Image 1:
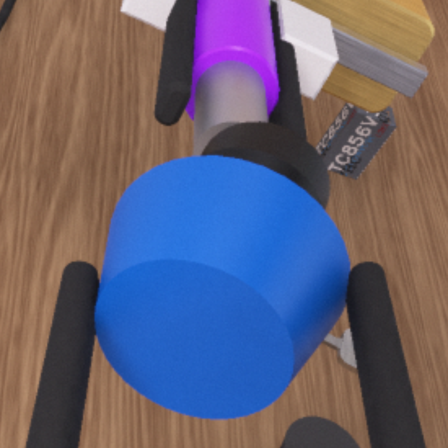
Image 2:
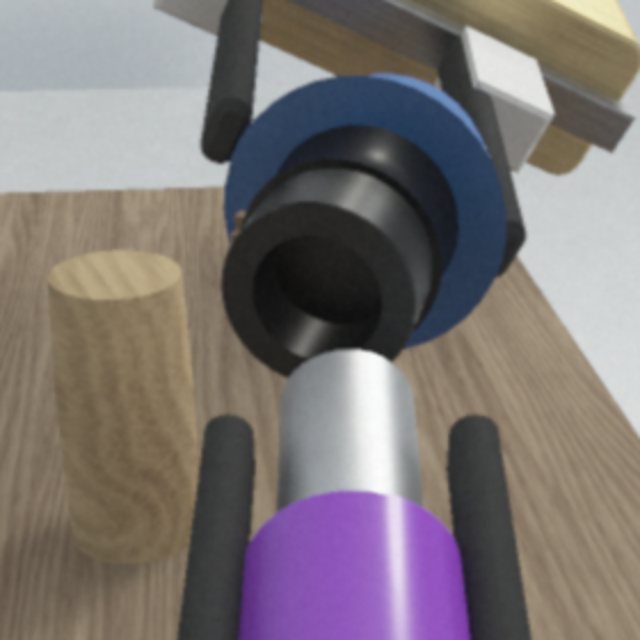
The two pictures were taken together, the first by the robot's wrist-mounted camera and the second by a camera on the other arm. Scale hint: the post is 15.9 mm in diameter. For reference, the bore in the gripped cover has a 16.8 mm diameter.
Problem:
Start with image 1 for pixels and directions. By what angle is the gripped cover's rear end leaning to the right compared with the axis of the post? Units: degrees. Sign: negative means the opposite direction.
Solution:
-15

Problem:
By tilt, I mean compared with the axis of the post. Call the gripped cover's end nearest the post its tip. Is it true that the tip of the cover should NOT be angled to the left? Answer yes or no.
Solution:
no

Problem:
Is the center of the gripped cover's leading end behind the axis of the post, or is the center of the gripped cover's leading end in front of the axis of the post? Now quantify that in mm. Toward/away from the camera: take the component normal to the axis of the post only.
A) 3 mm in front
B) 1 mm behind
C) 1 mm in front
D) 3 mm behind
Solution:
A

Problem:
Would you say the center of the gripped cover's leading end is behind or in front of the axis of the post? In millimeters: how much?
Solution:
in front, 3 mm

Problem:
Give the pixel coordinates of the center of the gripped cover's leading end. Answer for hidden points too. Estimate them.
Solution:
[263, 181]

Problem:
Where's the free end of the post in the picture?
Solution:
[231, 157]

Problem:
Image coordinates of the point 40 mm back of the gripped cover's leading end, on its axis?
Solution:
[204, 315]

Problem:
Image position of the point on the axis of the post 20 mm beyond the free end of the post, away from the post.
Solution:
[233, 212]

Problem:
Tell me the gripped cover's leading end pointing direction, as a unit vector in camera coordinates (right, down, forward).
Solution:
[0.28, -0.61, 0.74]

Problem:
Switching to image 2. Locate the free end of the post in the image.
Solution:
[347, 406]

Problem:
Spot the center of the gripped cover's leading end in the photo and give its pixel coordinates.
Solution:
[316, 299]

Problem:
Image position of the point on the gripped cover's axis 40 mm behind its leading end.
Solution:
[380, 190]

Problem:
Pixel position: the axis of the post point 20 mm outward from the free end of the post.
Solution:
[344, 315]

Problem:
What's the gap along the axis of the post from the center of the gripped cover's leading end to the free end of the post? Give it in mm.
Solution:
15 mm

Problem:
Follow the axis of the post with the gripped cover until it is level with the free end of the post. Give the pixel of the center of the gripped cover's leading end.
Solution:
[316, 367]

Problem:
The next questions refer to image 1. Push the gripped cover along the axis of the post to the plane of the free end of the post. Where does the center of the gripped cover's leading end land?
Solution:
[260, 141]

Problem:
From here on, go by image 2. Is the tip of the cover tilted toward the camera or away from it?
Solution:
toward

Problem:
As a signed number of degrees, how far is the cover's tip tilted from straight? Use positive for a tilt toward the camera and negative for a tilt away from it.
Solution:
+7°

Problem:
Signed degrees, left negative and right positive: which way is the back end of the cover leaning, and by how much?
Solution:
+14°
